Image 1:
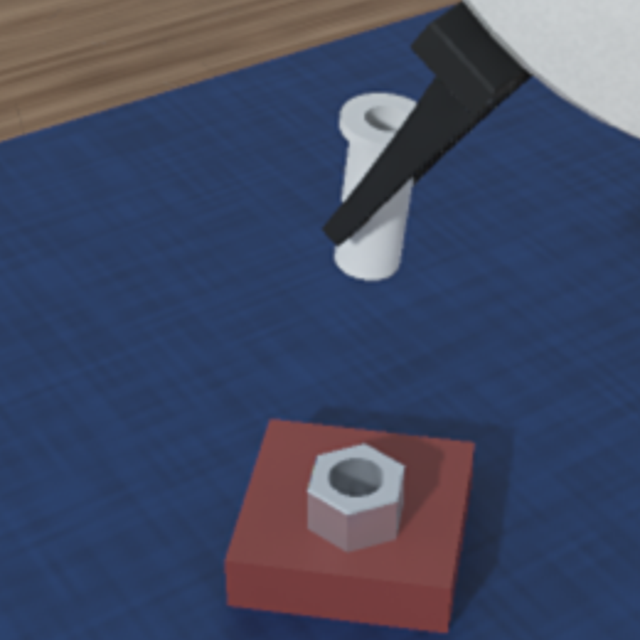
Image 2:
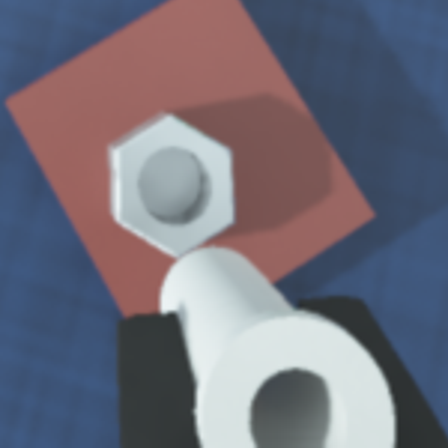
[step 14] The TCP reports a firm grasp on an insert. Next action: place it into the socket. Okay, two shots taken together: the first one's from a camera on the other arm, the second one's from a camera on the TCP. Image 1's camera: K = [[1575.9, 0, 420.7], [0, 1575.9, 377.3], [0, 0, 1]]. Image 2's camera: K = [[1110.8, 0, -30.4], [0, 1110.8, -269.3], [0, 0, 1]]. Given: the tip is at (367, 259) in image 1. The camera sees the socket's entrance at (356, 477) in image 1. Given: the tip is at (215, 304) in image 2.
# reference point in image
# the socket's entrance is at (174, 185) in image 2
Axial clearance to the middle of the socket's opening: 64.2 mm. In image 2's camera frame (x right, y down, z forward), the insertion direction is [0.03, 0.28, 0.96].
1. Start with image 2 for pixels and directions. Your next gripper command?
Swing the insert's tail end 2° left and 6° up in the image, pivoting on its tip. Move the insert 5.0 mm right and 6.1 mm up in the image. Then push it straight in.
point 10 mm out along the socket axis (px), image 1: (356, 443)
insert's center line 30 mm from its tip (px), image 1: (386, 125)
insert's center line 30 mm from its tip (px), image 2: (293, 415)
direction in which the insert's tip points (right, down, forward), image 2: [-0.01, 0.19, 0.98]
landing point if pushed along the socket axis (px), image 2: (147, 224)
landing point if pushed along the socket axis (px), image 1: (363, 501)
